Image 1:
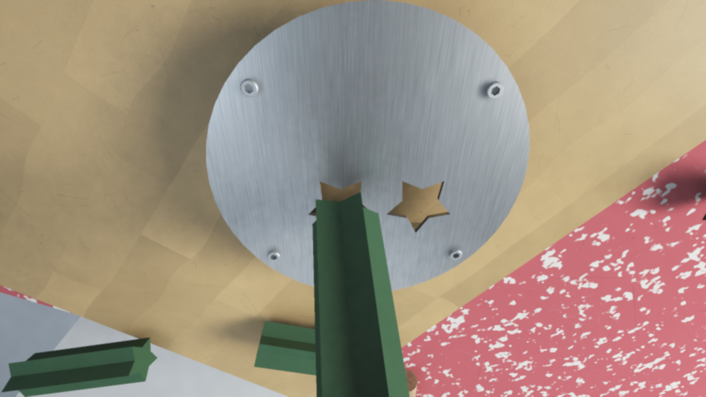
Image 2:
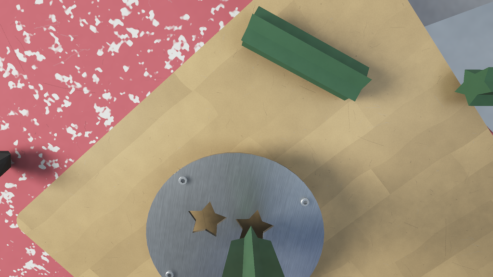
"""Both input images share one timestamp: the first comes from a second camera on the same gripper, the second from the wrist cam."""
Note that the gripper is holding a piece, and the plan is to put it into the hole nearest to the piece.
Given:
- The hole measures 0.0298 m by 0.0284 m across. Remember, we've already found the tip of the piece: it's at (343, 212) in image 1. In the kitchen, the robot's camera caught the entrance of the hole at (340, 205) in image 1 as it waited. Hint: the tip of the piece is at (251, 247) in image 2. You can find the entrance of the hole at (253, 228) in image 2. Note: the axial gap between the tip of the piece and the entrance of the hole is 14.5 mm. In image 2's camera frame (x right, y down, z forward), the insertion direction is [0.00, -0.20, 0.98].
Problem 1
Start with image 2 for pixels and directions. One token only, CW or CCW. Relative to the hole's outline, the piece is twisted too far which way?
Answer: CCW

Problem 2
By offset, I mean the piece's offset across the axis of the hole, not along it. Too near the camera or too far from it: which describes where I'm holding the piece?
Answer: Too far from it.

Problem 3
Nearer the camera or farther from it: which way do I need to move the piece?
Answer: Nearer the camera.

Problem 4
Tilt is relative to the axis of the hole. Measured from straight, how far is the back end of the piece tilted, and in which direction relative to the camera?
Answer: 21.8°, toward the camera

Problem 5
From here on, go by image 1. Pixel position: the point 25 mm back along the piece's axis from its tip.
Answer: (348, 270)

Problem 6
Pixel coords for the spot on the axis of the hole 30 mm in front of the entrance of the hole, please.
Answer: (340, 249)

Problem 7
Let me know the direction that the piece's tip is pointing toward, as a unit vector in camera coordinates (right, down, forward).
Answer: [-0.09, -0.80, 0.60]

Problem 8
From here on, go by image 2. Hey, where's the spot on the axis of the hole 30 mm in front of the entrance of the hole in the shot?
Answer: (255, 256)

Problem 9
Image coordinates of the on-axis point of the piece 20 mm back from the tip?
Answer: (251, 257)

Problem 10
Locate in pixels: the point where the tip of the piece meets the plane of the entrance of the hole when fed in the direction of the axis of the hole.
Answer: (250, 234)

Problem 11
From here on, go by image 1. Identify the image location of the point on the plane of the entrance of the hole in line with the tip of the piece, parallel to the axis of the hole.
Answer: (343, 194)

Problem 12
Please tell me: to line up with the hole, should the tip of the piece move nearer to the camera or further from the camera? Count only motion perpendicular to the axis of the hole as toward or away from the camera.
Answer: further

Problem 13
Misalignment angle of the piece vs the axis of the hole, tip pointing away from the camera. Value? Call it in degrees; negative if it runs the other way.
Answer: -21.5

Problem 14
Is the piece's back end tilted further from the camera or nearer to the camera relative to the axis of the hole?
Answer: further
